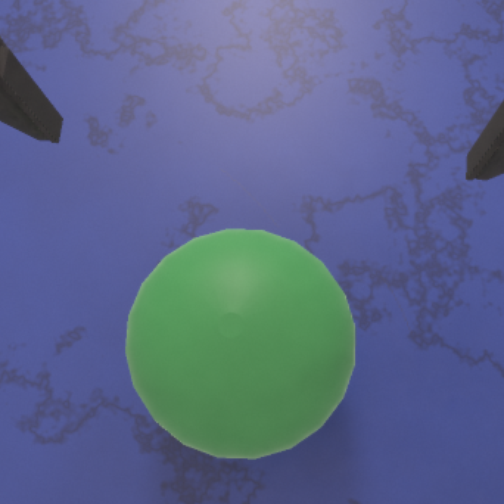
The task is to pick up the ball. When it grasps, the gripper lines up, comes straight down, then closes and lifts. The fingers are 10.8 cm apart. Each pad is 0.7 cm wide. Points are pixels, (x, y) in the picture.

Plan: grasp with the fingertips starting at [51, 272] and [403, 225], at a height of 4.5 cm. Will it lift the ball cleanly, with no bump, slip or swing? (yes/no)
no
